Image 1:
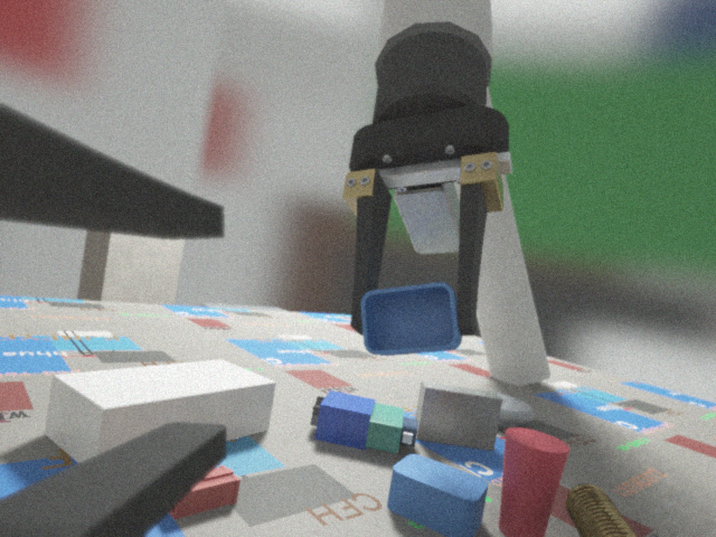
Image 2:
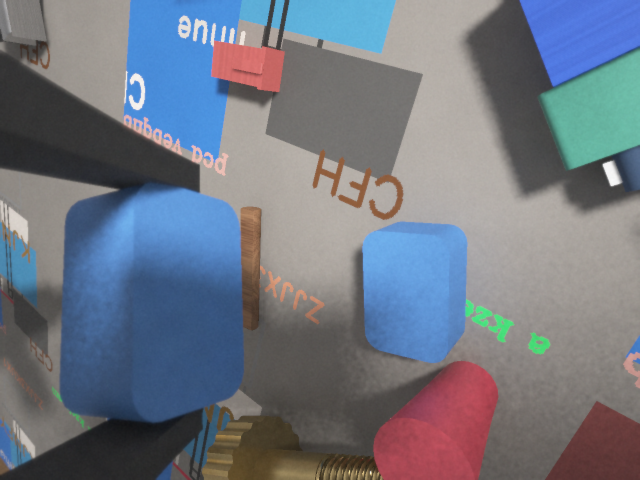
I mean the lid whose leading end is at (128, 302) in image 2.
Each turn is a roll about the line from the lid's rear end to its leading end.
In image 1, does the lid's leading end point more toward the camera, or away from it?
toward
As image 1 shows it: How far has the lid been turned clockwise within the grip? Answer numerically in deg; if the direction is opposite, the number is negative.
-6
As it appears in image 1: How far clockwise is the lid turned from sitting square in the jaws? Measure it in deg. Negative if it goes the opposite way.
-6
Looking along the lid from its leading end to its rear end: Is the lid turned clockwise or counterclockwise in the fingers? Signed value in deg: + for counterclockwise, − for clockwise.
6
